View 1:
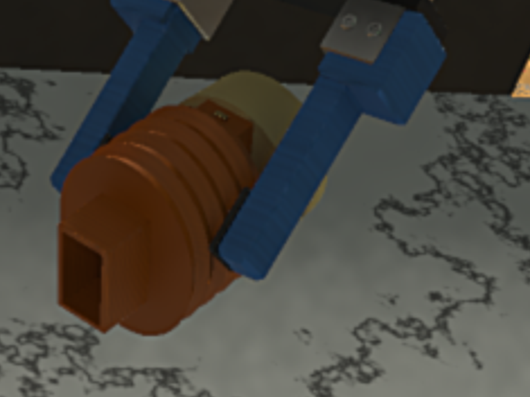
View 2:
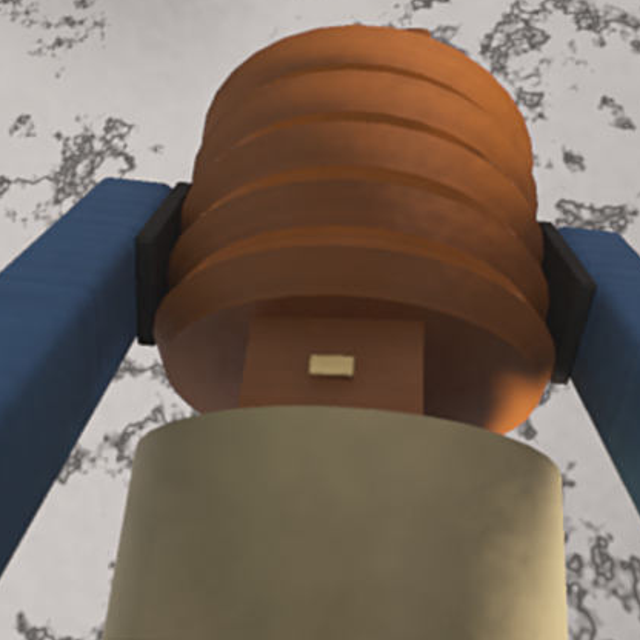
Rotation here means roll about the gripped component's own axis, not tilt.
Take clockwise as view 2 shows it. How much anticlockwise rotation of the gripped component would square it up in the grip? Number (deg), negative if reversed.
-9.3
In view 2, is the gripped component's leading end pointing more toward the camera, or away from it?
Away
